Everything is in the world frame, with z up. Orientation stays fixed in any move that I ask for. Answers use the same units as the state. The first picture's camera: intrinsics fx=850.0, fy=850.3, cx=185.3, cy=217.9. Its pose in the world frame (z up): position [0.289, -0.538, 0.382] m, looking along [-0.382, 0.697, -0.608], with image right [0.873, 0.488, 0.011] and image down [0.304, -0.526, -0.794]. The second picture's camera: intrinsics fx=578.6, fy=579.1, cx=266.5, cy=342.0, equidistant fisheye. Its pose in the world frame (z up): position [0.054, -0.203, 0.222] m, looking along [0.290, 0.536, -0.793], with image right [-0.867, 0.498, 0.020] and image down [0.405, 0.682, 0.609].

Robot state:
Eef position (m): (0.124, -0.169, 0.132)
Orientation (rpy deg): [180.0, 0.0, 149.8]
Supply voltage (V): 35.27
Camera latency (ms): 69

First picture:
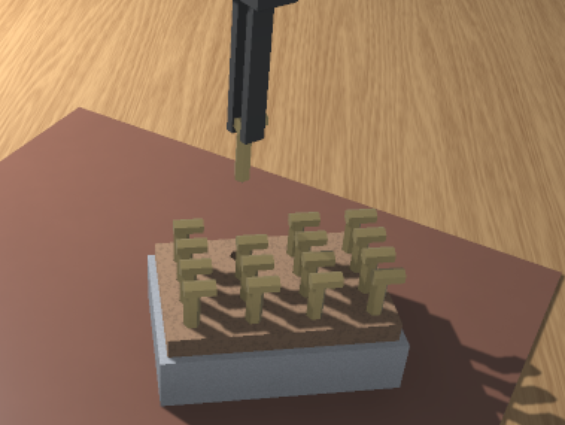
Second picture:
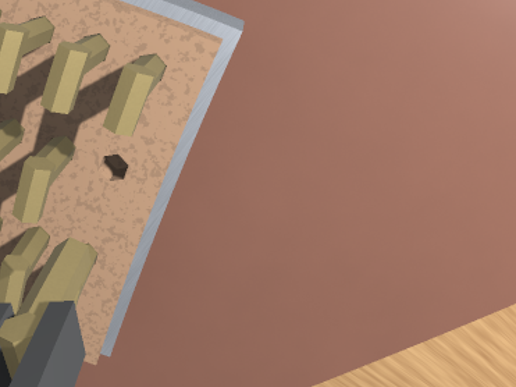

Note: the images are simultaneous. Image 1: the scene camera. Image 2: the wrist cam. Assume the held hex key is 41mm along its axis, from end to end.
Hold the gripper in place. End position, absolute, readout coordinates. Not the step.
(0.124, -0.169, 0.132)

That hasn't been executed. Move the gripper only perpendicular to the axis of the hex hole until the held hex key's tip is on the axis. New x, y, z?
(0.125, -0.171, 0.132)

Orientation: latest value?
[180.0, 0.0, 149.8]
